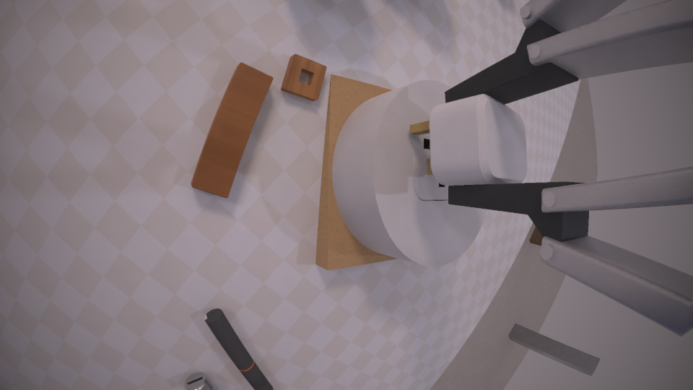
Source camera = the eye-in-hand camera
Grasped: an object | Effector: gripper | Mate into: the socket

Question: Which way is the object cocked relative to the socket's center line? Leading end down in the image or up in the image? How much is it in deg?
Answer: 1° down

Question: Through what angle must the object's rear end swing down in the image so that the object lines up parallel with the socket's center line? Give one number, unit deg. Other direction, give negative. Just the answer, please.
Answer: 1

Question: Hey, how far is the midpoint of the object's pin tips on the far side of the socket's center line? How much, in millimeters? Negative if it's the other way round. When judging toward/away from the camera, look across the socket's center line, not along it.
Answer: -12.1
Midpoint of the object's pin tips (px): (428, 152)
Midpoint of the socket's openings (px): (442, 164)
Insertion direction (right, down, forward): [-0.55, -0.02, 0.83]
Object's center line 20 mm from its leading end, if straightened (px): (461, 148)
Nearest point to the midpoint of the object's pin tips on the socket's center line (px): (444, 164)
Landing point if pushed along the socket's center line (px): (426, 152)
